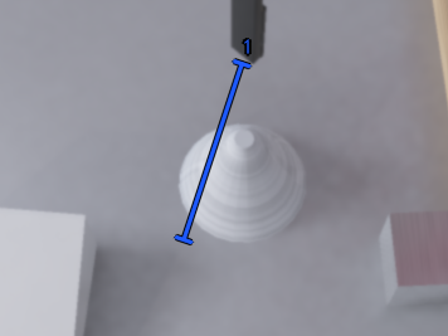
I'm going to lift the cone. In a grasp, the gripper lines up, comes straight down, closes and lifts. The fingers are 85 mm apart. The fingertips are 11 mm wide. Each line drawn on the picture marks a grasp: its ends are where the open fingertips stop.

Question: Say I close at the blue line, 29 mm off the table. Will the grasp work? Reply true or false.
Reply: false
